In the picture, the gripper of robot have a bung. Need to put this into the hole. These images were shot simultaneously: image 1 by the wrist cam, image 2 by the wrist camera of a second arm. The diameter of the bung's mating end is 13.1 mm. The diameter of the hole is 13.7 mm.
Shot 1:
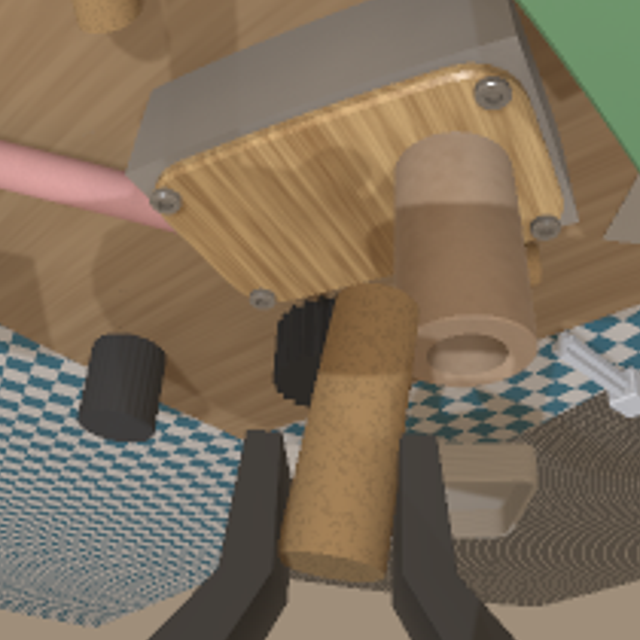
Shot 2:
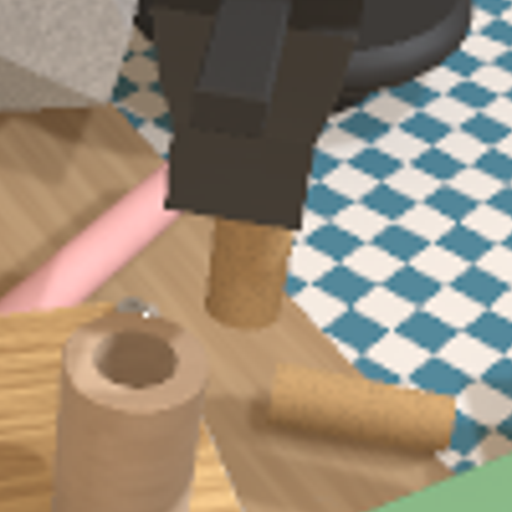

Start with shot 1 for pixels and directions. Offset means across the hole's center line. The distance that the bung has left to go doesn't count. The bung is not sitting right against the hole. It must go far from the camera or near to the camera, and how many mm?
Far from the camera, by 17 mm.
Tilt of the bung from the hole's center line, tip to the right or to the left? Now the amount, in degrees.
Right, 8°
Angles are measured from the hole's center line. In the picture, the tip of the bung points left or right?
right
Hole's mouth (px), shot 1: (467, 355)
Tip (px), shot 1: (377, 308)
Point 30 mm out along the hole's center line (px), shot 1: (477, 531)
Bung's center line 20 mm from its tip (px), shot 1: (354, 433)
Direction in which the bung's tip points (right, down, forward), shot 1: [0.16, -0.85, 0.50]
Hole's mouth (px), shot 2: (135, 359)
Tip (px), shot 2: (242, 309)
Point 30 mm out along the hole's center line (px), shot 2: (150, 207)
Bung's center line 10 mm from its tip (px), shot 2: (250, 257)
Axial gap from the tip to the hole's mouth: 1 mm
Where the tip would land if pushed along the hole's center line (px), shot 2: (241, 314)
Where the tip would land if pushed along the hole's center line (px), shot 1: (377, 302)
